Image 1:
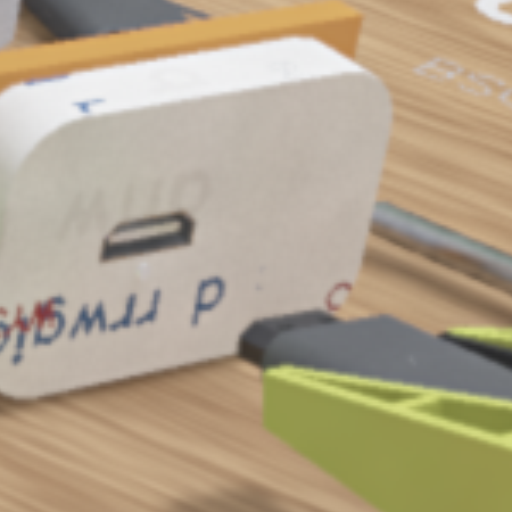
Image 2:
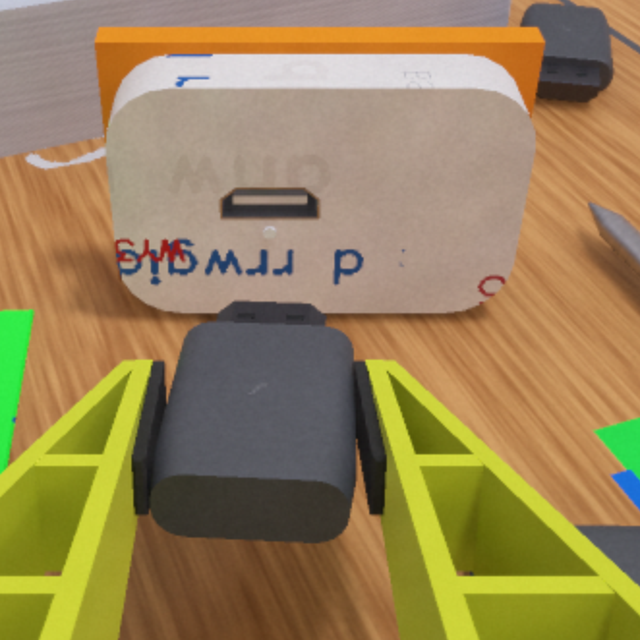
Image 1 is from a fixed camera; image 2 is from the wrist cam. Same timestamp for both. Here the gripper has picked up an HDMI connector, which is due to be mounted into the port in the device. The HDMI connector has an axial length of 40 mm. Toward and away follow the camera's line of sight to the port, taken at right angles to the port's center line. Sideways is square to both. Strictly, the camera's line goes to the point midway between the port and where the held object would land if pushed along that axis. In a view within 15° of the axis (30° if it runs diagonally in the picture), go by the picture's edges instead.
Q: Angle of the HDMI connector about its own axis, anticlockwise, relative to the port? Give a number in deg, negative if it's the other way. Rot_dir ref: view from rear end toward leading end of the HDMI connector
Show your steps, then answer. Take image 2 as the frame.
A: Across its leading end, its midline runs from (218, 314) to (326, 318)
Matched to the port, that would run from (218, 314) to (326, 318)
So it's rolled about 0°
Answer: 0
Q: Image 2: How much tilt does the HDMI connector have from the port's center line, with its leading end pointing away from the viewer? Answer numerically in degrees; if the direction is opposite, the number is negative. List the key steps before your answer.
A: If it were straight, the HDMI connector would be seen about 39° from end-on
It's seen about 28° from end-on
Its rear end leans 39 - 28 = 11° toward the viewer, so its leading end points away from the viewer
Answer: 11
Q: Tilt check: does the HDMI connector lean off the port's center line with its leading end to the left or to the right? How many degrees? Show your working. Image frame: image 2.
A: Leading end at (272, 316)
30 mm back along its center line: (256, 451)
If it were straight, that would be at (275, 490)
The difference has a component of 18.1 px to the left
At about 9.41 px/mm, that's 18.1 / 9.41 = 1.9 mm
Its rear end leans asin(1.9 / 30) = 4° that way, so its leading end points to the right
Answer: 4° right
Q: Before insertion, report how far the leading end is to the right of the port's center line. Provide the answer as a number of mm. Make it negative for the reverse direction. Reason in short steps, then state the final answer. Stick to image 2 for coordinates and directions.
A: Leading end at (272, 316), port at (269, 203)
Gap along the axis ≈ 27.1 mm
Pushed straight in, it lands at (270, 203)
Its miss has a component of 0.6 px to the right
Scale that way ≈ 6.66 px/mm
Offset = 0.6 / 6.66 = 0.1 mm
Answer: 0.1
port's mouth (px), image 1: (148, 235)
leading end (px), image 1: (284, 331)
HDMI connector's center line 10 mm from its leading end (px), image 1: (335, 355)
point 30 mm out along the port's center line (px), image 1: (299, 341)
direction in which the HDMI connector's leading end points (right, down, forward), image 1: [-0.43, -0.33, 0.84]
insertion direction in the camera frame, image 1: [-0.49, -0.48, 0.73]
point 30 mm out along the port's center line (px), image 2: (271, 329)
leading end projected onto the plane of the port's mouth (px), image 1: (149, 235)
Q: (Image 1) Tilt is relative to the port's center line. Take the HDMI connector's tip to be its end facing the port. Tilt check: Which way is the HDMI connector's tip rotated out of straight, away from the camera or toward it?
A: The tip is rotated 9° away from the camera.
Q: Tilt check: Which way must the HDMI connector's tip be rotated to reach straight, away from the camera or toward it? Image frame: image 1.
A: The tip must be rotated 9° toward the camera.
